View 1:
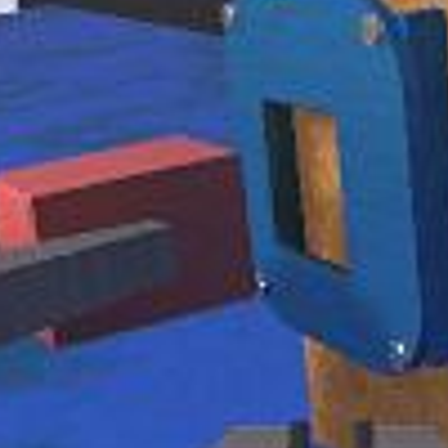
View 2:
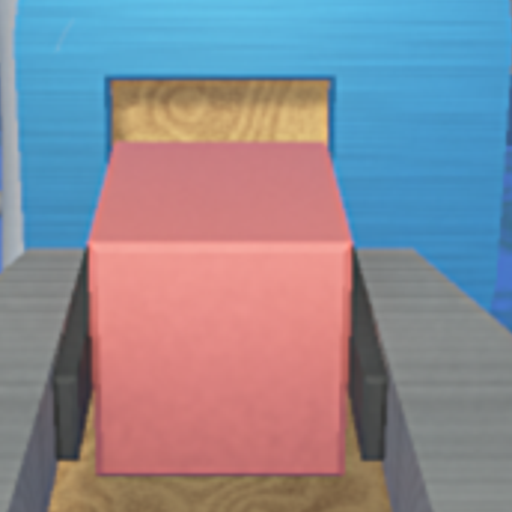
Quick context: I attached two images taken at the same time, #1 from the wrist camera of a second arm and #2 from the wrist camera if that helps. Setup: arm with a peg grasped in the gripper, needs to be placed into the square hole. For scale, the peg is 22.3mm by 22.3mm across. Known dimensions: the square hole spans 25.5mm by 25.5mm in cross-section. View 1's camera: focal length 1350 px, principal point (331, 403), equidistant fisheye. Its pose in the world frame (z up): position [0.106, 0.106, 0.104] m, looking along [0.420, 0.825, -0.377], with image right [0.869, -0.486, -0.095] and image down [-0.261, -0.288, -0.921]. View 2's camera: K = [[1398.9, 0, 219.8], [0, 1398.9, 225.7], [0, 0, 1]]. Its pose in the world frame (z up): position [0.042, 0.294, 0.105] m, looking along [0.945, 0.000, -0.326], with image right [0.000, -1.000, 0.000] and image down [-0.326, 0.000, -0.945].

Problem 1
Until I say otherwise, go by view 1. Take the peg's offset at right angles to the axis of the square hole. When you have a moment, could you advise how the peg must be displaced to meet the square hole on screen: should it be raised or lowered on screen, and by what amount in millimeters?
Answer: Raised, 1.3 mm
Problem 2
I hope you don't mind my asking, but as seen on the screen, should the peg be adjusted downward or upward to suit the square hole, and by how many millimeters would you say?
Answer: Upward, 1.3 mm
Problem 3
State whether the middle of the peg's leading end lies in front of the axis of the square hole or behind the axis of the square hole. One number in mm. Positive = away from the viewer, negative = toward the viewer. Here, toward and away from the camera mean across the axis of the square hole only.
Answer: 0.3
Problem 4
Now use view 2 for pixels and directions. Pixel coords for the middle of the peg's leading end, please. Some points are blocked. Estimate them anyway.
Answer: (220, 238)
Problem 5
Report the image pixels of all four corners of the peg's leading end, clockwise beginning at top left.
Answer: (122, 145), (318, 145), (313, 326), (126, 326)
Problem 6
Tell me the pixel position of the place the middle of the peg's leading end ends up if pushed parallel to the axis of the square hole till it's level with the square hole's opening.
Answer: (220, 197)
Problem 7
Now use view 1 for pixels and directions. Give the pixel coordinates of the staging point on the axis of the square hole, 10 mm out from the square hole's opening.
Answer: (244, 198)
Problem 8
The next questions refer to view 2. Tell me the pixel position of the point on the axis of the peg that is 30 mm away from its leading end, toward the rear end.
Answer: (220, 350)
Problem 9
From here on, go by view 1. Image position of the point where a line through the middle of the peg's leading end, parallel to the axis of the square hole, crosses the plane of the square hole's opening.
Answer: (301, 194)
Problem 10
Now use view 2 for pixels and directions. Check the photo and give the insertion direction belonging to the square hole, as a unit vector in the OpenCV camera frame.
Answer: [0.00, -0.33, 0.95]
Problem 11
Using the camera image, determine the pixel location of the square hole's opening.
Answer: (220, 186)
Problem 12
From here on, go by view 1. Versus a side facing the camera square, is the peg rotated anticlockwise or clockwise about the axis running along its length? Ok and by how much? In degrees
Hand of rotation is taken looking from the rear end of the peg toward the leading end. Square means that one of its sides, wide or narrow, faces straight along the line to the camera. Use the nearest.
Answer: Clockwise, 15°
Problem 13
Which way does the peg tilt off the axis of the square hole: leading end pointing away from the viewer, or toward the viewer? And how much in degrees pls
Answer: 0°
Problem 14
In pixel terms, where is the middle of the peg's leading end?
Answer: (220, 212)
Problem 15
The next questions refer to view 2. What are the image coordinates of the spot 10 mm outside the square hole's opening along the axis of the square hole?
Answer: (220, 213)
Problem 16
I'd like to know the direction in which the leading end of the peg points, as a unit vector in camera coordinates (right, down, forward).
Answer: [0.00, -0.33, 0.95]
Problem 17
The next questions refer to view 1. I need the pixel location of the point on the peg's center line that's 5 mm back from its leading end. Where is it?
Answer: (190, 219)
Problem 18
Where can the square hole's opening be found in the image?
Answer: (300, 185)
